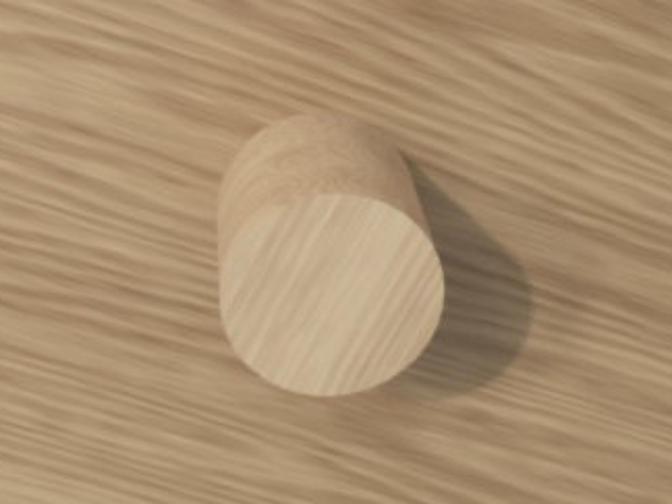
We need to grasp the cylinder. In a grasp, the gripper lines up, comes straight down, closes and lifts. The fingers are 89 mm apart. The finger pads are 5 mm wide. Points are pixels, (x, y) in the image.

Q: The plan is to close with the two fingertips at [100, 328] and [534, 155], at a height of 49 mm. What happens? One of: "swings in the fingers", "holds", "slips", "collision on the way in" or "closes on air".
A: closes on air
